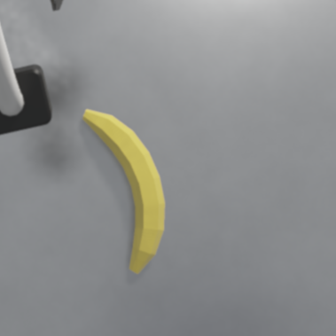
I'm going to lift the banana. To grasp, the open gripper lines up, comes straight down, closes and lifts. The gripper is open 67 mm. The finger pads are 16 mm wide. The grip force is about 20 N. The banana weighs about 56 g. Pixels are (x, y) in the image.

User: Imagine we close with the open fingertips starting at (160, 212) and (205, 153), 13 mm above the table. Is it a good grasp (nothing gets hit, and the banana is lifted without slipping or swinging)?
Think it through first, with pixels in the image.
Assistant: Way in: a finger hits the banana at (154, 208).
Answer: No.
